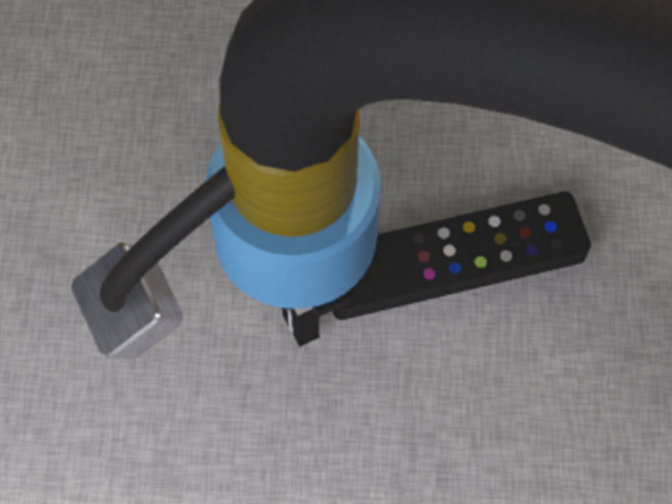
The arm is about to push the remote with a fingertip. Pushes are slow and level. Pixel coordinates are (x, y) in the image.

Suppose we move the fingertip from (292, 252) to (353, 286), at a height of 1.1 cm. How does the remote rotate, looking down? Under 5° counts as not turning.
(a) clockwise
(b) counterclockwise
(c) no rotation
b

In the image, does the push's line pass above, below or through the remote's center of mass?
Below it

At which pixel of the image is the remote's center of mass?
(454, 255)

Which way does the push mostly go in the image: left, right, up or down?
right
